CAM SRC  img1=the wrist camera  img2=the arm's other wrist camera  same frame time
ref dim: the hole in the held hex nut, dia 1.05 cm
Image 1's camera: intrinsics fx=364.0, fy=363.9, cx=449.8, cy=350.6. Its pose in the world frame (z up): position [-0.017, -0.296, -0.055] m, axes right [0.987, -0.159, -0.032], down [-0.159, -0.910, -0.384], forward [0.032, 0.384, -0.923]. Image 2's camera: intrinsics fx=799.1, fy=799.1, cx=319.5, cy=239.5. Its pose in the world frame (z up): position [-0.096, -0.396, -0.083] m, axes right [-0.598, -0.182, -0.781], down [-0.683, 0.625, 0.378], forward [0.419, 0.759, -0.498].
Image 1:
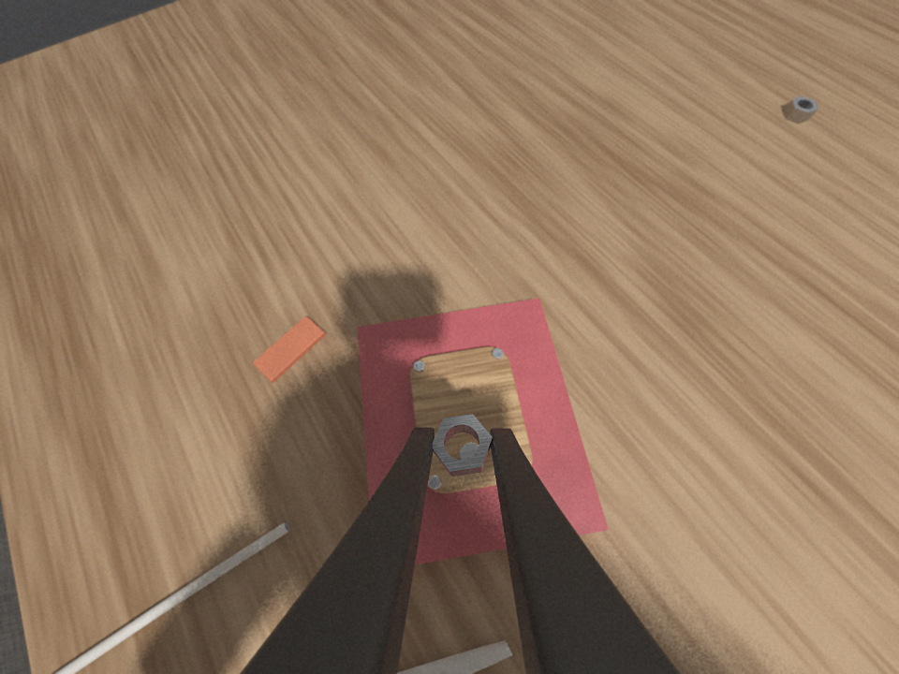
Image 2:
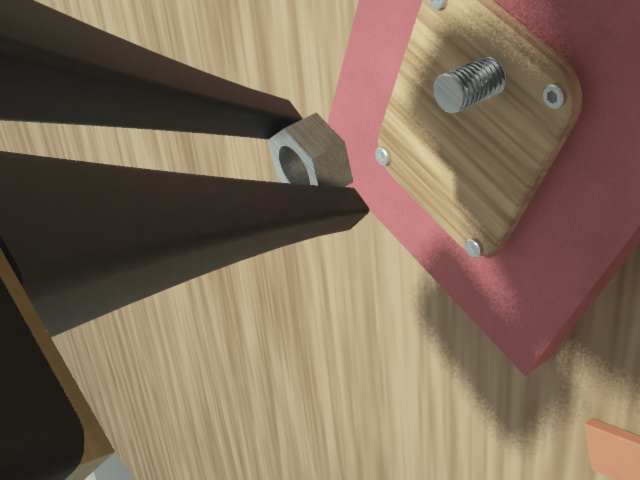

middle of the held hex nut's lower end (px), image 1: (462, 448)
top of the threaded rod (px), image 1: (471, 453)
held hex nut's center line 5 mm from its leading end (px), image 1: (462, 444)
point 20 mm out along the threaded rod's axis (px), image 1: (472, 447)
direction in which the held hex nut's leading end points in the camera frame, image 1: [0.07, 0.48, 0.87]
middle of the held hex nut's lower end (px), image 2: (326, 152)
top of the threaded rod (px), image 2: (447, 94)
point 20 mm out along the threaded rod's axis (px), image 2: (385, 119)
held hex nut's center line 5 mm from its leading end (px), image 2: (307, 162)
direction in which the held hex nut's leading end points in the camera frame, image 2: [0.78, -0.46, 0.42]
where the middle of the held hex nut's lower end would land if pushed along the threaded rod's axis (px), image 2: (462, 95)
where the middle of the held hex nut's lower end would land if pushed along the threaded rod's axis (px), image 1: (462, 461)
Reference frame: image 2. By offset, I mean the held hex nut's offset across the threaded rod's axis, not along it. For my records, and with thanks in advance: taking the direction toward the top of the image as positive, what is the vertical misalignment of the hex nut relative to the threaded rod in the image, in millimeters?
-1.8 mm
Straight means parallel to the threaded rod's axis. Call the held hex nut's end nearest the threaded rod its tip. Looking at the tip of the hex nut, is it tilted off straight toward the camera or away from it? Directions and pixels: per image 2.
Toward
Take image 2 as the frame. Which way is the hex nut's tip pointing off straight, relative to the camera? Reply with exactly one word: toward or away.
toward
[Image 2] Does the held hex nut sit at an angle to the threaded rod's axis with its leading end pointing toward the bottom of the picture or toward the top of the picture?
up
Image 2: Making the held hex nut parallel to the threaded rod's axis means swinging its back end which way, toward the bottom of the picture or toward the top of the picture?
up
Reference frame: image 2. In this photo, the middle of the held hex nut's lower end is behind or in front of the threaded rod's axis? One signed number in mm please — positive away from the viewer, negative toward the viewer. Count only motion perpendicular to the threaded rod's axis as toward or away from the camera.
-4.5
